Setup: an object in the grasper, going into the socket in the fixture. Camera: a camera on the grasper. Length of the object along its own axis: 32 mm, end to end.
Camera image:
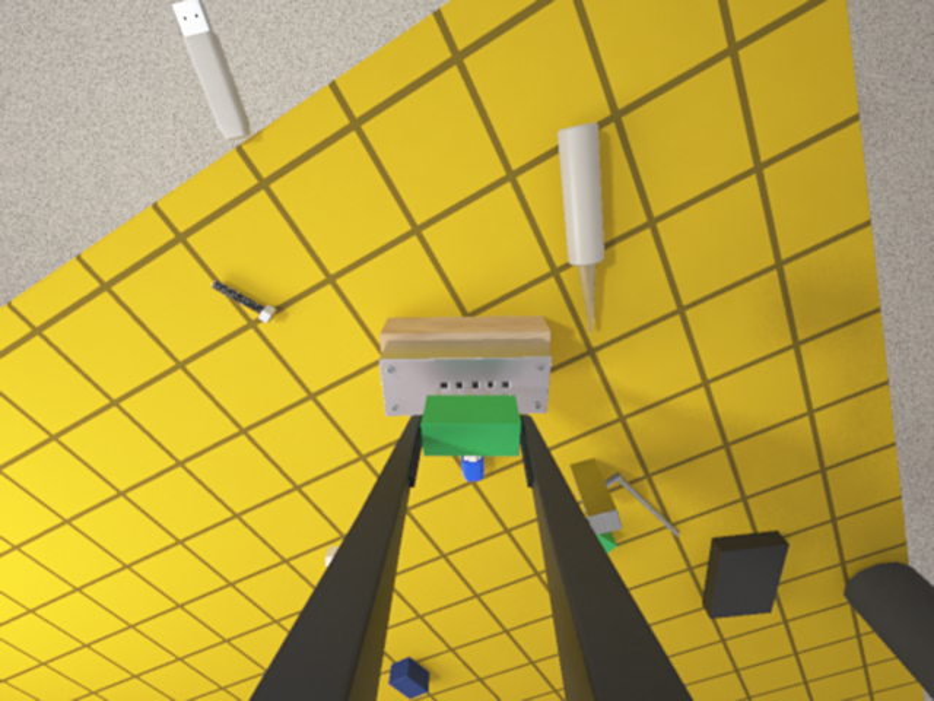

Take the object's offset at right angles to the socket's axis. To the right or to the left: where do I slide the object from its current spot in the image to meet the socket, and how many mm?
To the right, 2.2 mm

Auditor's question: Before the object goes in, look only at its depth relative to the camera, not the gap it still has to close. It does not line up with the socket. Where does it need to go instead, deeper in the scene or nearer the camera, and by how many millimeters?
Deeper in the scene, 3.1 mm

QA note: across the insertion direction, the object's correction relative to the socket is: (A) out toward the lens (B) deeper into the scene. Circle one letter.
B

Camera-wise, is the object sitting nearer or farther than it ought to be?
nearer
